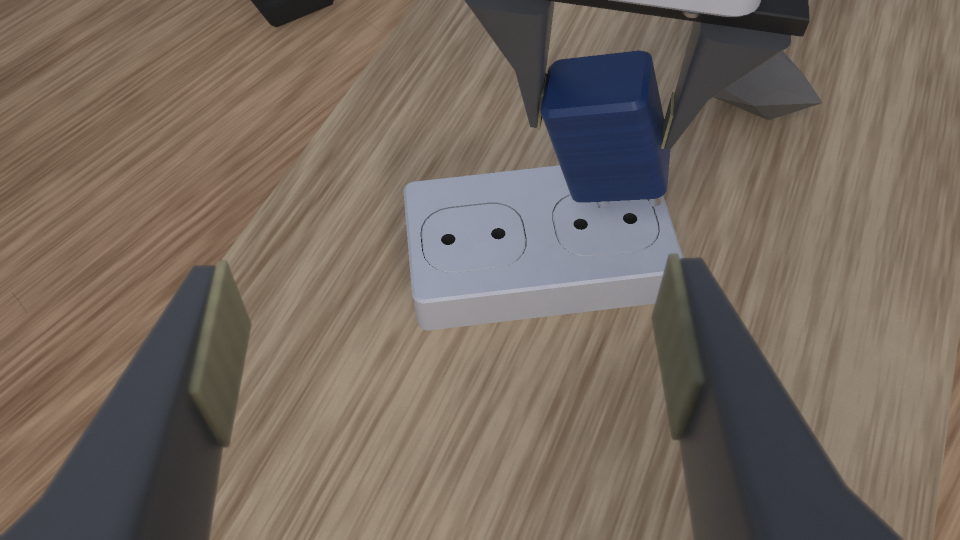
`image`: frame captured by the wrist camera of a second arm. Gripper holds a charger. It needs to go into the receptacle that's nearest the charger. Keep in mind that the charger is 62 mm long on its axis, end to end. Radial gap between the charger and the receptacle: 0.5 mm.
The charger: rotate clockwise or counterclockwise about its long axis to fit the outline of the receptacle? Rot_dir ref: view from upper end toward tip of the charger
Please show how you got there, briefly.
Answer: Across its tip, its midline runs from [597, 205] to [661, 202]
Matched to the receptacle, that would run from [598, 212] to [660, 194]
So it's rolled about 18° clockwise
=> Counterclockwise

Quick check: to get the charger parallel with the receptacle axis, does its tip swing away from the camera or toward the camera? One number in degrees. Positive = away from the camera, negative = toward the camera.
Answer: -4

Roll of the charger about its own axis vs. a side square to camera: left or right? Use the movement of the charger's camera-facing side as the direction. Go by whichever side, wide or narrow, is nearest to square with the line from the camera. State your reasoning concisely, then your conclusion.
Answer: Across its tip, its midline runs from [597, 205] to [661, 202]
Square to the camera, that would run from [598, 212] to [660, 194]
So it's rolled about 17° left
=> Left

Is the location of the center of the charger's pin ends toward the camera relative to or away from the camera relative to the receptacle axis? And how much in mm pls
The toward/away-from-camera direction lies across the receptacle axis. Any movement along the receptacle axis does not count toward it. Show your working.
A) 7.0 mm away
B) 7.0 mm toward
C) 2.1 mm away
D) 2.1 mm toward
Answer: Tip at [629, 203], receptacle at [605, 221]
Gap along the axis ≈ 14.3 mm
Pushed straight in, it lands at [625, 228]
Its miss has a component of 4.4 px toward the camera
Scale that way ≈ 2.05 px/mm
Offset = 4.4 / 2.05 = 2.1 mm
=> D

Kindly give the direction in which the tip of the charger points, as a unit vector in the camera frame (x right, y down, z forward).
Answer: [0.31, 0.55, 0.78]

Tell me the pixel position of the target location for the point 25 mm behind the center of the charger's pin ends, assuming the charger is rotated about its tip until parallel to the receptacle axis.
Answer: [637, 155]

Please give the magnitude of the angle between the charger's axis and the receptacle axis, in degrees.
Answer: 16°
